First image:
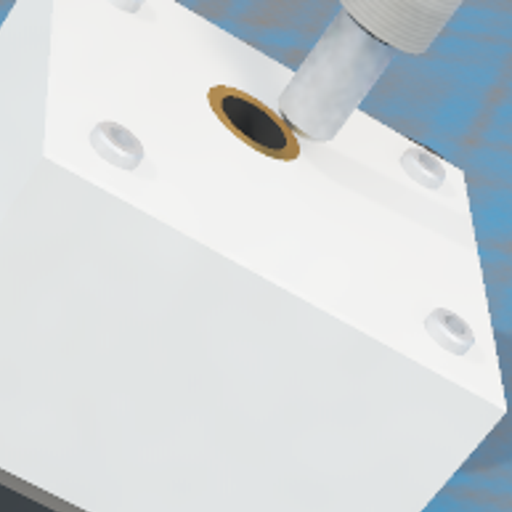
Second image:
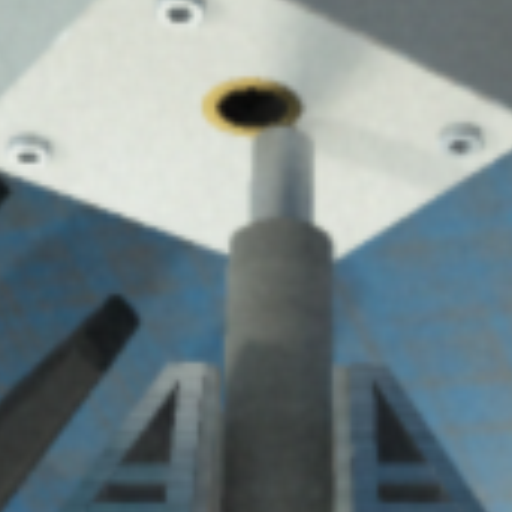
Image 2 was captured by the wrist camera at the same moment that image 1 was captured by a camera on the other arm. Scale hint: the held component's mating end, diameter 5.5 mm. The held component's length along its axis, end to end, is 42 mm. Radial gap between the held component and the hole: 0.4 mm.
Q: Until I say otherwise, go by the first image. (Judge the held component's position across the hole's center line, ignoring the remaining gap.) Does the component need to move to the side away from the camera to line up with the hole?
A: No
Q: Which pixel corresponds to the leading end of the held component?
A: [300, 125]
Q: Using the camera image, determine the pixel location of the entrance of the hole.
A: [253, 123]
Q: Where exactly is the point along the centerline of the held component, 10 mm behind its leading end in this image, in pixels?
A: [373, 25]
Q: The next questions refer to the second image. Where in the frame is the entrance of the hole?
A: [251, 107]
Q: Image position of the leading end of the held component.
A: [282, 137]
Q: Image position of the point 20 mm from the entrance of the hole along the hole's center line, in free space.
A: [246, 311]
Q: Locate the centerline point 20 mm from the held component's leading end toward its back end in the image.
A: [279, 341]
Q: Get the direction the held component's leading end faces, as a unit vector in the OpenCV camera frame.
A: [0.00, -0.91, 0.41]
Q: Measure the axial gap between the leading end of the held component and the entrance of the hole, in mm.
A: 1.8
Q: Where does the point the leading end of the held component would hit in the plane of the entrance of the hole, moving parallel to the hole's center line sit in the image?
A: [283, 120]
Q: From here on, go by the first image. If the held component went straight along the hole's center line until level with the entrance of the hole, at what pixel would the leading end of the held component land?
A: [288, 142]
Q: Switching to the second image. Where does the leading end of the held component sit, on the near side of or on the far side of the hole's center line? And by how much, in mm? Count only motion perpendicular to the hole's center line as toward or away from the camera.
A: 1.9 mm to the far side
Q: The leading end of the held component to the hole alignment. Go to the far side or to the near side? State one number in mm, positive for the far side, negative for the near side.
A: -1.9
